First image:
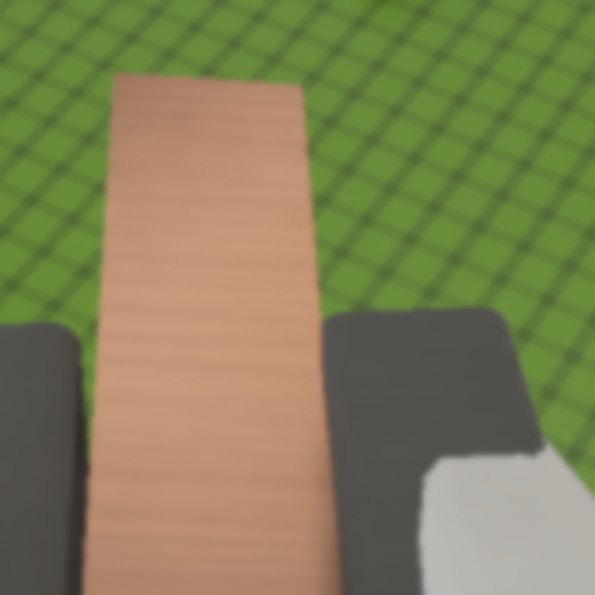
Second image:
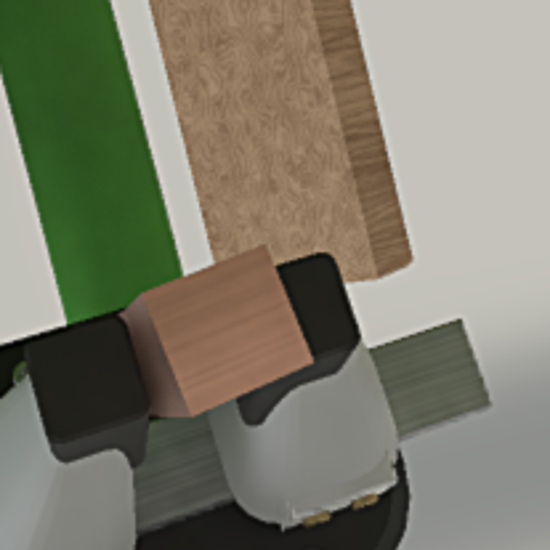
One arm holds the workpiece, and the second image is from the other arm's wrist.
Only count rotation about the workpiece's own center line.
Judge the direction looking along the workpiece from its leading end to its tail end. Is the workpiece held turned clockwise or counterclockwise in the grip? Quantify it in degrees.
counterclockwise, 6 degrees
